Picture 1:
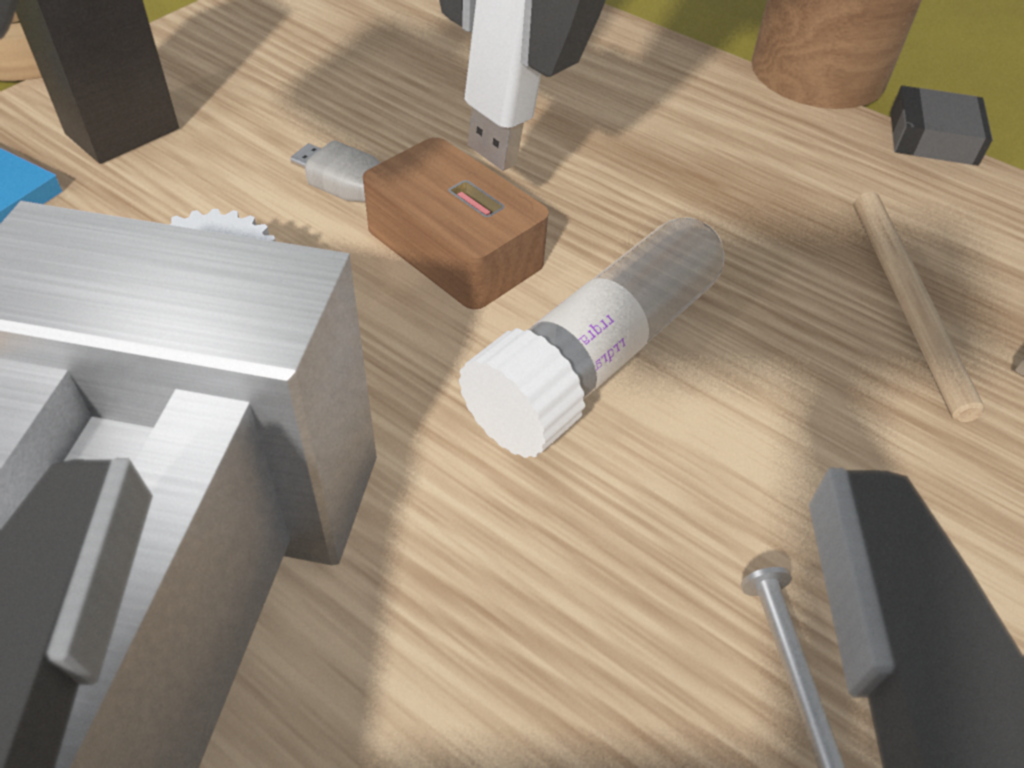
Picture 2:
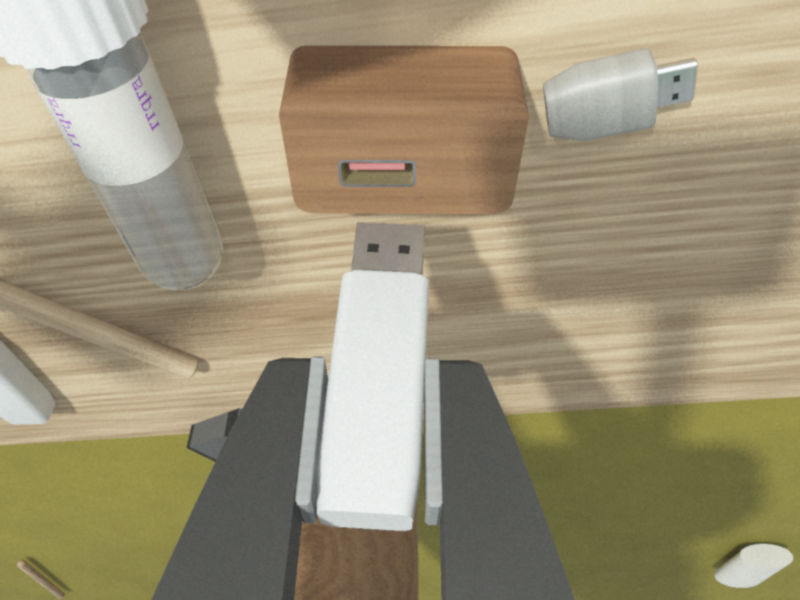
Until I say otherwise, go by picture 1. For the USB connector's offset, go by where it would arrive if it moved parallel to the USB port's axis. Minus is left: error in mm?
3.3 mm
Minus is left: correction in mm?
-3.3 mm
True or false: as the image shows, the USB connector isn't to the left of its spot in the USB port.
True
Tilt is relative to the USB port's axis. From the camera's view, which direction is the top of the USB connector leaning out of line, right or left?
Right
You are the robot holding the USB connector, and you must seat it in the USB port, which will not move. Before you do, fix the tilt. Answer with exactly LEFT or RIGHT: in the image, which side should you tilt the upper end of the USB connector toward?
LEFT
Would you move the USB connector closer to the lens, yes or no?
Yes
